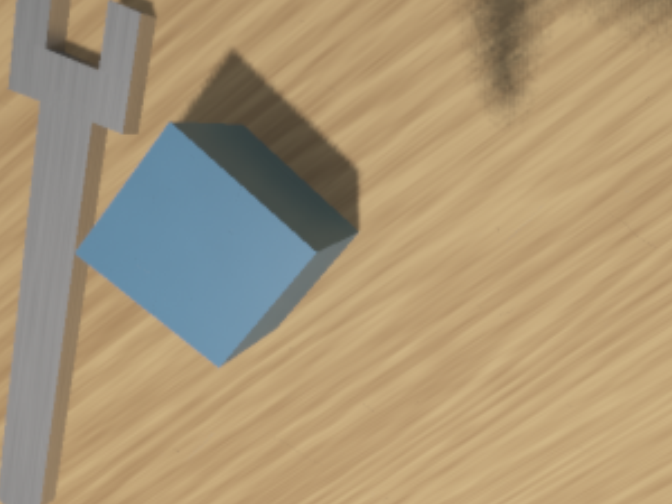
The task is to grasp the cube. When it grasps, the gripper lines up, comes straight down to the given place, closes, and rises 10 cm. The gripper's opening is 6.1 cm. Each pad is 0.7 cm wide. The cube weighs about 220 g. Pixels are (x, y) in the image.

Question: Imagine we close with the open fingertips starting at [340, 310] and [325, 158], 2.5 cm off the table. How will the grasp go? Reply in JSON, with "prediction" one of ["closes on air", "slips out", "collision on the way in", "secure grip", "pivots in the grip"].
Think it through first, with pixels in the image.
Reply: Way in: clear.
The fingers overlap it by 3.7 cm from their tips.
They meet a corner or a slope.
That's too steep for friction to hold.
Answer: {"prediction": "slips out"}
